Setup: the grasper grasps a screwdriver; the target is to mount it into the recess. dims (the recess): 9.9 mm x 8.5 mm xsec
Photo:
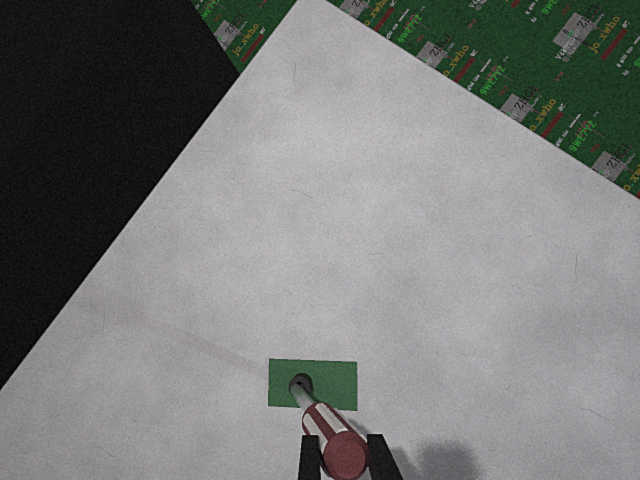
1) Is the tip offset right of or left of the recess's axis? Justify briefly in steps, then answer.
Tip at (295, 389), recess at (299, 387)
Gap along the axis ≈ 1.4 mm
Pushed straight in, it lands at (296, 388)
Its miss has a component of 3.1 px left
Scale that way ≈ 1.31 px/mm
Offset = 3.1 / 1.31 = 2.4 mm
=> Left
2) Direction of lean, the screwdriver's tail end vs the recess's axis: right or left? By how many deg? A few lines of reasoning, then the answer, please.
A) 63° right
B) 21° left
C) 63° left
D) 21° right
Tip at (295, 389)
50 mm back along its center line: (308, 406)
If it were straight, that would be at (279, 410)
The difference has a component of 27.5 px right
At about 1.56 px/mm, that's 27.5 / 1.56 = 17.6 mm
Its tail end leans asin(17.6 / 50) = 21° that way, so its tip points left
=> D
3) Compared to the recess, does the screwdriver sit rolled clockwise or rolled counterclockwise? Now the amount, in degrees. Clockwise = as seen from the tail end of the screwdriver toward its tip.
0°
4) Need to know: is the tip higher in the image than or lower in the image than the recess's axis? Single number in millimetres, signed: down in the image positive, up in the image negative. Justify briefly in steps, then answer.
Tip at (295, 389), recess at (299, 387)
Gap along the axis ≈ 1.4 mm
Pushed straight in, it lands at (296, 388)
Its miss has a component of 1.2 px down in the image
Scale that way ≈ 1.37 px/mm
Offset = 1.2 / 1.37 = 0.9 mm
=> 0.9
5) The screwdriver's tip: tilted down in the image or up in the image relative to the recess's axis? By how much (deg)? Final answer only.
3° down
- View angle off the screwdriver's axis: 15°
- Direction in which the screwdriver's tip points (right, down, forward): [-0.22, 0.15, 0.96]
